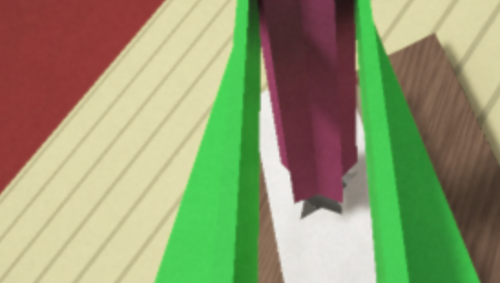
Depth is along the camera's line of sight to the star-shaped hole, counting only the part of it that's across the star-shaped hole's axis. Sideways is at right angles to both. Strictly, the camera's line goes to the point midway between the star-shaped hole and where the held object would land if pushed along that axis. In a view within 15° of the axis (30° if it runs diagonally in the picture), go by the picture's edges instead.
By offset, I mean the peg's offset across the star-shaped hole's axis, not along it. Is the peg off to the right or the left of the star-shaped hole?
It's off to the right.
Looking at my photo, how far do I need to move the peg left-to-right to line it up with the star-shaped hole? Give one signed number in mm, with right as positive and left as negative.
-2 mm
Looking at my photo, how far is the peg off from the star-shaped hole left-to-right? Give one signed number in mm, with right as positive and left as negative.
+2 mm
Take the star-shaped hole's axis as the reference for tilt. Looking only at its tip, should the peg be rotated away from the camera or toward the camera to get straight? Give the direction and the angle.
Toward the camera, 14°
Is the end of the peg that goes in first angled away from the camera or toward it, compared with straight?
away
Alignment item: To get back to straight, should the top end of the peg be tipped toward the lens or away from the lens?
The top end should be tipped 14° away from the lens.
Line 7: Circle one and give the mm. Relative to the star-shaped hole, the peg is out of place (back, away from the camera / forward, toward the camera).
Forward, toward the camera, 9 mm
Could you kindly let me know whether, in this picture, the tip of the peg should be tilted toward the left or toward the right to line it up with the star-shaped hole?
The tip should be tilted toward the right.
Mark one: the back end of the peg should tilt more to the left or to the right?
left
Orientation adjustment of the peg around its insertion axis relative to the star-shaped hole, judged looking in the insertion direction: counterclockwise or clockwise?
clockwise
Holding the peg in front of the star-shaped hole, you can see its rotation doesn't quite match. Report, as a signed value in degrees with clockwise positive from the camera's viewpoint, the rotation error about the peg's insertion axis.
-5 degrees
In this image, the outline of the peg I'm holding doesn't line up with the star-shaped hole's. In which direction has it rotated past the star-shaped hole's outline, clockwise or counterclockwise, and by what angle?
Counterclockwise, 5°.
